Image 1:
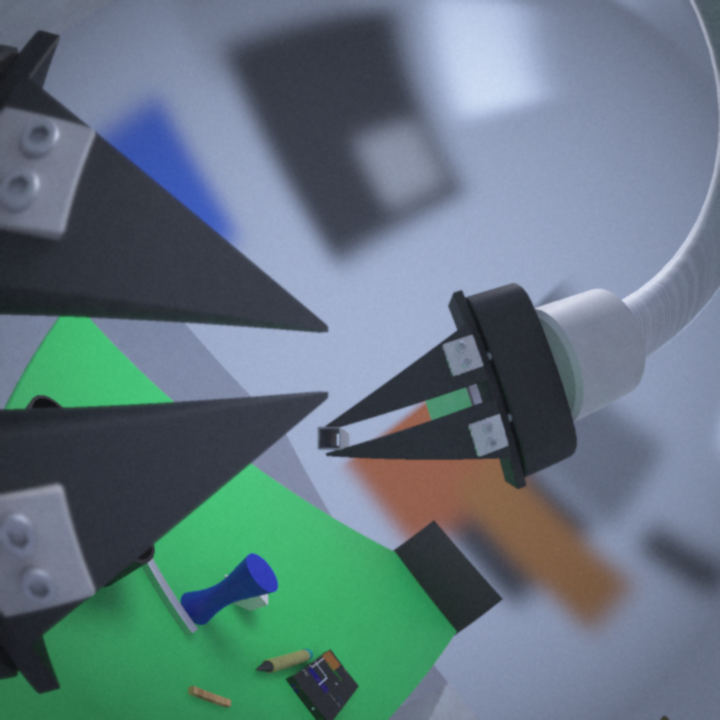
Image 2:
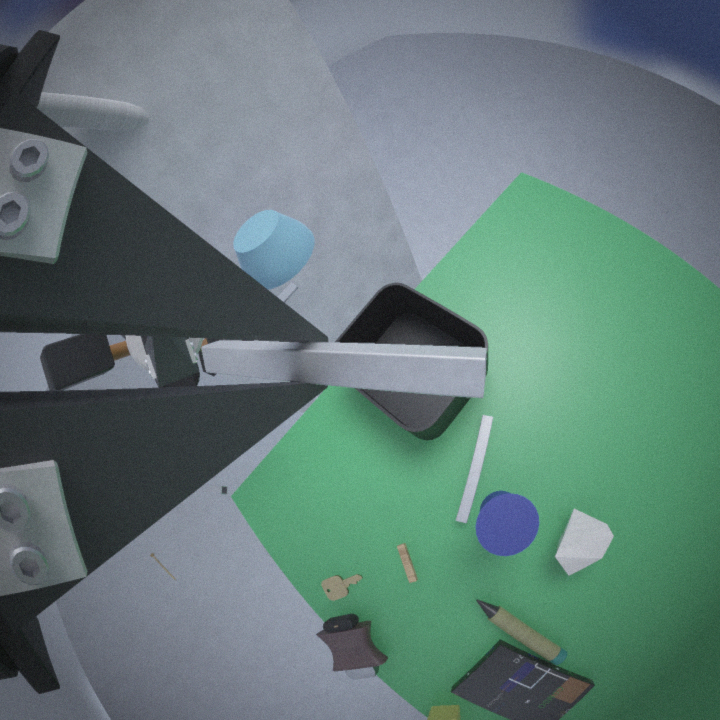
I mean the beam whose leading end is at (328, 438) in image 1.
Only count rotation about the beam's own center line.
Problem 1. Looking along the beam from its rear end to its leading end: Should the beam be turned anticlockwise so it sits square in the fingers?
no
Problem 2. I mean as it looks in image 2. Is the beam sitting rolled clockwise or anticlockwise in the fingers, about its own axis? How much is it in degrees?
anticlockwise, 17°
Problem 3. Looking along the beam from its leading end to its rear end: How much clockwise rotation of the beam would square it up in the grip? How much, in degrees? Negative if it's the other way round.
-17
